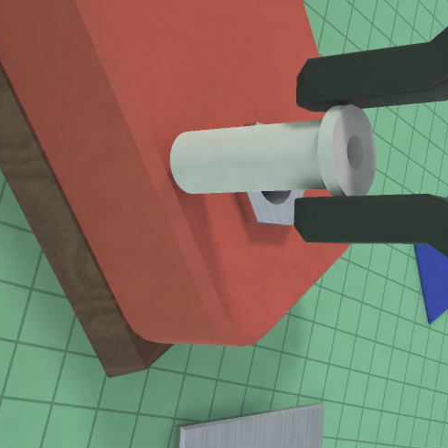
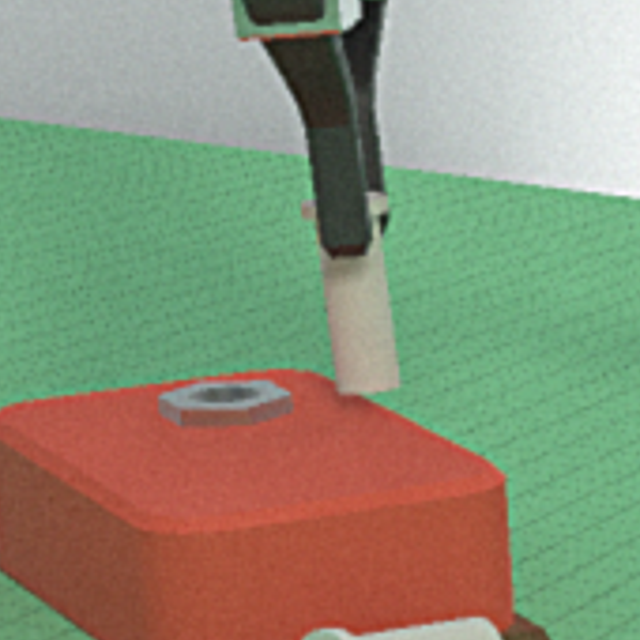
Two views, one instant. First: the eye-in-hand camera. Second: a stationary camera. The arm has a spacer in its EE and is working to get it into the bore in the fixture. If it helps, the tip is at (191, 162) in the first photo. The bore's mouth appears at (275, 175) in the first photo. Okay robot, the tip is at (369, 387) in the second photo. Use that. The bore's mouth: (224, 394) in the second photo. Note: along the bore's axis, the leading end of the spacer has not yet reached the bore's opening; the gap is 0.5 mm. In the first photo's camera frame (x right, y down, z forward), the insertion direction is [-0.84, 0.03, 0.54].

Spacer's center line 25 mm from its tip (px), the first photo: (344, 153)
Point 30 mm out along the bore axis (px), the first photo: (439, 155)
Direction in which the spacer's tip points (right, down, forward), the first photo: [-0.88, -0.02, 0.48]
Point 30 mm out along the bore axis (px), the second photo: (206, 181)
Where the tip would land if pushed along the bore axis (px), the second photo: (369, 391)
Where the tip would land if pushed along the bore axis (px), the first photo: (188, 163)
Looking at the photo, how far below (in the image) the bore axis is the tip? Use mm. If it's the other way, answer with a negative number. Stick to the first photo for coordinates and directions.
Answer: -4
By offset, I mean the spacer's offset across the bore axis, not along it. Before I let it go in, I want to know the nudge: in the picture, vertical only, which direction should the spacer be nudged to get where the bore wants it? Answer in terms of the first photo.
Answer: Down
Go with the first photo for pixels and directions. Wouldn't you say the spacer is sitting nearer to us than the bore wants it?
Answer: Yes
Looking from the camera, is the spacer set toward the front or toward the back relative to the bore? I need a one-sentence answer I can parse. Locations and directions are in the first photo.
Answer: It is set toward the front.
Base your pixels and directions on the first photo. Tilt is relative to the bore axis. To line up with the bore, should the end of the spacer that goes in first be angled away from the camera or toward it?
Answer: away
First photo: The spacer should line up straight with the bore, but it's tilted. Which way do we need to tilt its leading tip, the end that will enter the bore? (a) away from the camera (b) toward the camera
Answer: a
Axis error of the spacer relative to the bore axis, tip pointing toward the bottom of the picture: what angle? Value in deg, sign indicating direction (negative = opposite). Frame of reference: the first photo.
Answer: -3.4
